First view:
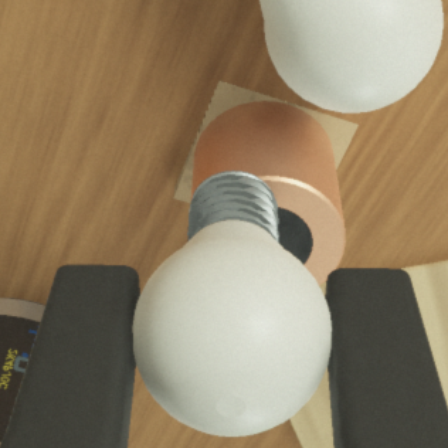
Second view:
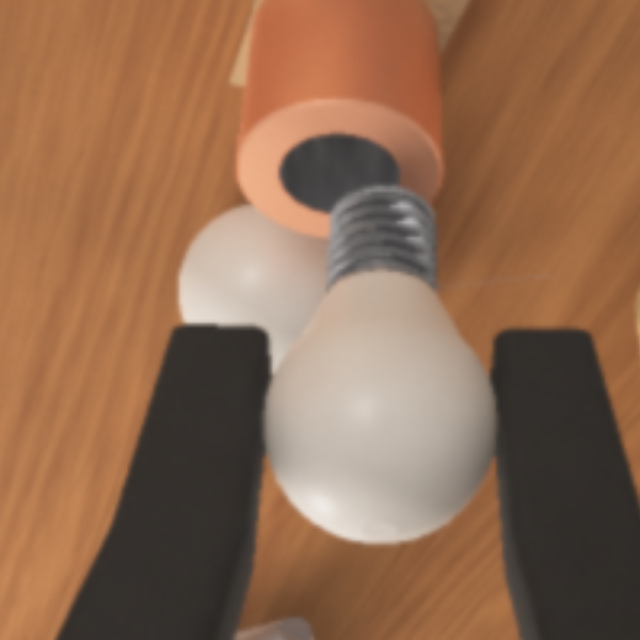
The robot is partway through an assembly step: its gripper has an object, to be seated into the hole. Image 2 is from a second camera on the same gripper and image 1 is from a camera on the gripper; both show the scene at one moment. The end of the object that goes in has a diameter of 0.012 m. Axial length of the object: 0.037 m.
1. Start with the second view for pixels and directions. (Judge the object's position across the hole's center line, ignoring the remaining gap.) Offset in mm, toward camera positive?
-6.5 mm

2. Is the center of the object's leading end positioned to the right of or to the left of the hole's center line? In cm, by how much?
right, 0.48 cm

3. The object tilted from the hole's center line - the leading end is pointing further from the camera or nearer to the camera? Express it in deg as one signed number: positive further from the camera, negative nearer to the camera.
0
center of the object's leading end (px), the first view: (233, 205)
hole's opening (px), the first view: (266, 244)
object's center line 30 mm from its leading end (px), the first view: (231, 359)
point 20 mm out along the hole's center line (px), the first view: (270, 342)
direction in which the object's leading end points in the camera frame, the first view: [0.01, -0.56, 0.83]
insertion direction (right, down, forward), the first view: [0.01, -0.56, 0.83]
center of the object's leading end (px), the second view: (382, 217)
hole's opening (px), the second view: (339, 175)
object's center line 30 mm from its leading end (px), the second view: (380, 460)
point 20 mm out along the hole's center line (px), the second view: (332, 331)
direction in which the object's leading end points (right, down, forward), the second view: [0.02, -0.78, 0.63]
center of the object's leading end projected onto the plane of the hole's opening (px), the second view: (382, 216)
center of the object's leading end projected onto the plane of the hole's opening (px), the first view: (233, 204)

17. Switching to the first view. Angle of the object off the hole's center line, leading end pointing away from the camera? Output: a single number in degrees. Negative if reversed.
0

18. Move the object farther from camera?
Yes

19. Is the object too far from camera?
No
